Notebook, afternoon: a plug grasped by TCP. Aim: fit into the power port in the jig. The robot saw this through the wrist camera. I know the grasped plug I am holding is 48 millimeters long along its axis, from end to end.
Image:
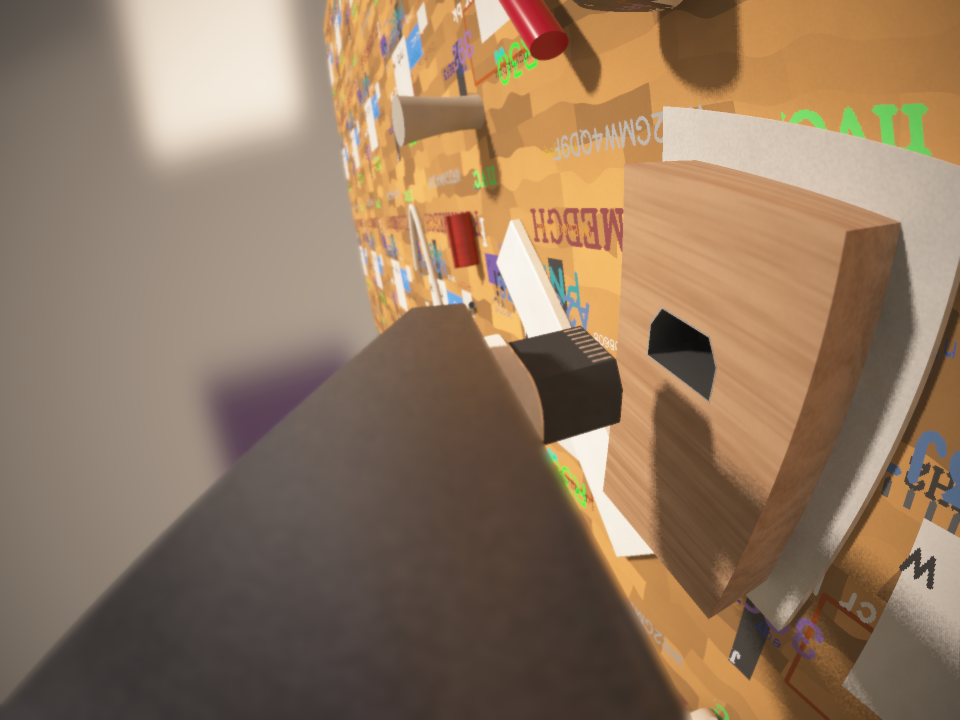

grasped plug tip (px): (597,368)
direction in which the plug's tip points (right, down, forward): [0.95, -0.23, 0.19]
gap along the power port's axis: 17.8 mm
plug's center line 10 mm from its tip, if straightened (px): (548,383)
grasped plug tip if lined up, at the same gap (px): (605,374)
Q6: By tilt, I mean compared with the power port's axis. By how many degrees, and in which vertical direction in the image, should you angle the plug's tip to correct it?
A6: 1.8° up
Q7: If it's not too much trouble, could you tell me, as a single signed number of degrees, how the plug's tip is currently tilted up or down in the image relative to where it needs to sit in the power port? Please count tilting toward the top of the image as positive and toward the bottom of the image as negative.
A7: -1.8°
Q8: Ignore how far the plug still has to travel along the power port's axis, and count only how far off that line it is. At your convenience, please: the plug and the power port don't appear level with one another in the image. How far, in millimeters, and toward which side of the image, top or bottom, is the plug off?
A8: Toward the top, 1.5 mm
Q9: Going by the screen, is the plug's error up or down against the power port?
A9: The error is up on the screen.
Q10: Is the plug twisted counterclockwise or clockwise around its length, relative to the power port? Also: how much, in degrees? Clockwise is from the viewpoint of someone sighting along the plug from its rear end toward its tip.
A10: 0.0°
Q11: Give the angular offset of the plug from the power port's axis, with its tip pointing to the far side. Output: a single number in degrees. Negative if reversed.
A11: -5.0
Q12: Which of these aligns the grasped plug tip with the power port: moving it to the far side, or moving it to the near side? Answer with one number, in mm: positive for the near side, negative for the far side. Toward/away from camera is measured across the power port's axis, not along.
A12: 2.0
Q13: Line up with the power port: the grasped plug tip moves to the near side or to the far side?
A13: near side
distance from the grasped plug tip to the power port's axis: 2.5 mm
